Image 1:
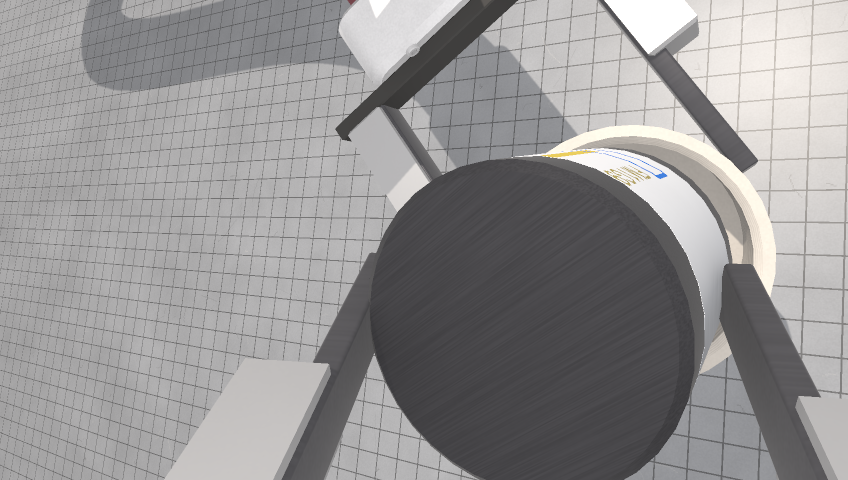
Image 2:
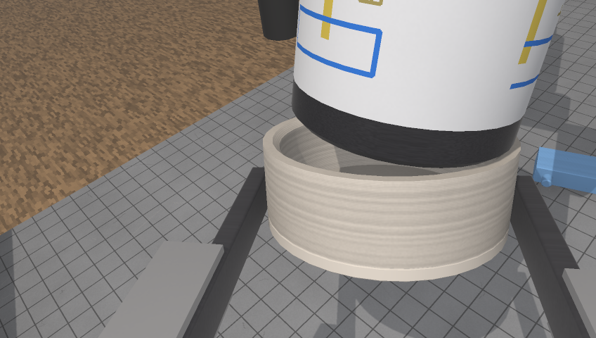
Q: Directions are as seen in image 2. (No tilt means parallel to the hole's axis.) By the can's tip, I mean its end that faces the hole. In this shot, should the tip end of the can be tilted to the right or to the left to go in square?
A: It should be tilted to the right.

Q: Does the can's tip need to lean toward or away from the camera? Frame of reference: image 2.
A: It needs to lean toward the camera.

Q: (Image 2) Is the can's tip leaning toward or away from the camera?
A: It's leaning away from the camera.

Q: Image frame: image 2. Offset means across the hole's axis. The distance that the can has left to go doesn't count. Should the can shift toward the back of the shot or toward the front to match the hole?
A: Toward the back

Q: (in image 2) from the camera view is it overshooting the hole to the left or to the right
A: to the right

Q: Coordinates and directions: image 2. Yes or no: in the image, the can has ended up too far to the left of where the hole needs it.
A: No

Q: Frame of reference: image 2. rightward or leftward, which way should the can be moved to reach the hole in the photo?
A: leftward
